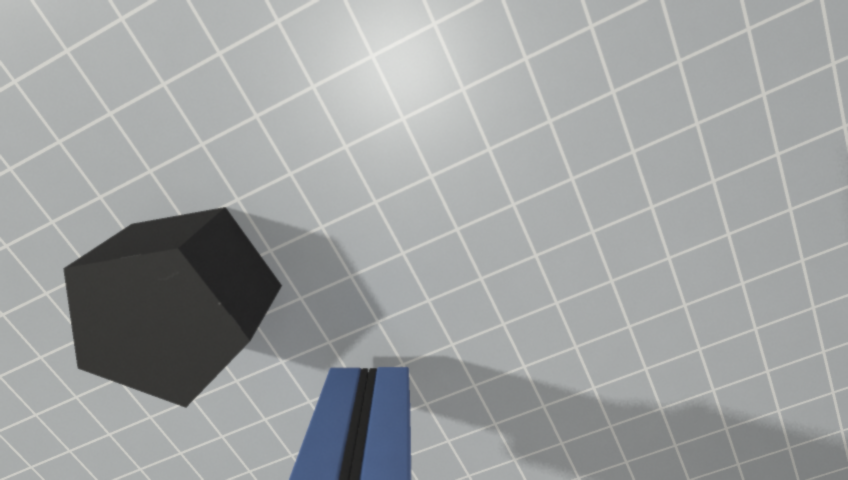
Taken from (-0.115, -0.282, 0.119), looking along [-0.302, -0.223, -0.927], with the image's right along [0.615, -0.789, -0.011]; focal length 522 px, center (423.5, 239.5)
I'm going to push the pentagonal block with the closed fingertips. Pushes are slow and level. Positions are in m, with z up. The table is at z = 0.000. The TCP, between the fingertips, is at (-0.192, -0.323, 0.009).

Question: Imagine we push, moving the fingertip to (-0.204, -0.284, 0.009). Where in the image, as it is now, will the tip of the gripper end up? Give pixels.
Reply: (212, 339)

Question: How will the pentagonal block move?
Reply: It slides, and turns clockwise by about 30° (seen from above).
